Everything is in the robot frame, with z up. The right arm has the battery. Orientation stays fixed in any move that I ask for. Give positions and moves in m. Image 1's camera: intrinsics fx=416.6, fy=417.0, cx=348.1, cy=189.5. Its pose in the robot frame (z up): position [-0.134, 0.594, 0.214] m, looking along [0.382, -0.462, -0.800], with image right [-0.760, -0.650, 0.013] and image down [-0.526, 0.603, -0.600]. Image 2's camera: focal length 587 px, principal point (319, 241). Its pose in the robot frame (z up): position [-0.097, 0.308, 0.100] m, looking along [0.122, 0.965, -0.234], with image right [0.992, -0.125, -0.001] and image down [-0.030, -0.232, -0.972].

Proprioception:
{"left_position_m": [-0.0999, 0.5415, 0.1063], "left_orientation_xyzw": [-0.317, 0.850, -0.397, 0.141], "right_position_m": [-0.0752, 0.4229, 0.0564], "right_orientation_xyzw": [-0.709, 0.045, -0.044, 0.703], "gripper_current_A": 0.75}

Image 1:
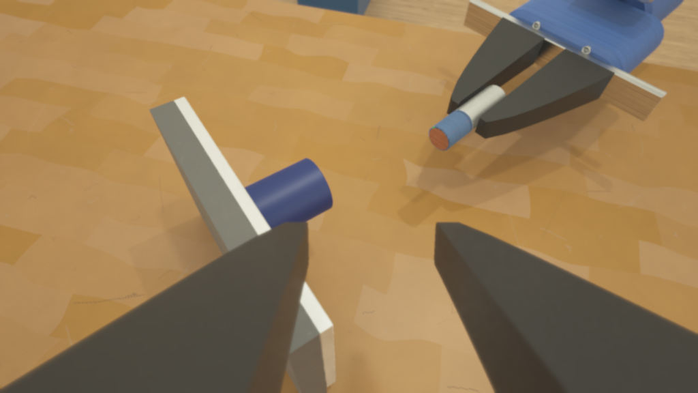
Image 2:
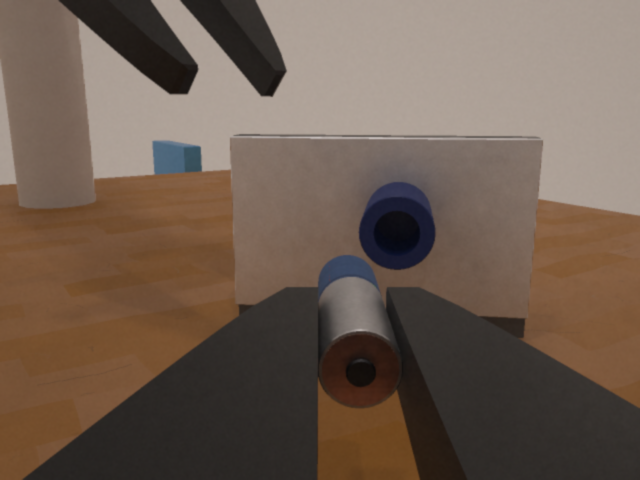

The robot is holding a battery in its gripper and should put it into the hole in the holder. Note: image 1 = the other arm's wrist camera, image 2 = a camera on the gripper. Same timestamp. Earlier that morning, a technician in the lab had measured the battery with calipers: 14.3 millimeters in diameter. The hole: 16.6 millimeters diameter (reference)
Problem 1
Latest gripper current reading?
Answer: 0.75 A

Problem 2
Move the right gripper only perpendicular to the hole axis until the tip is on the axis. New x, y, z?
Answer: [-0.0644, 0.4199, 0.0542]
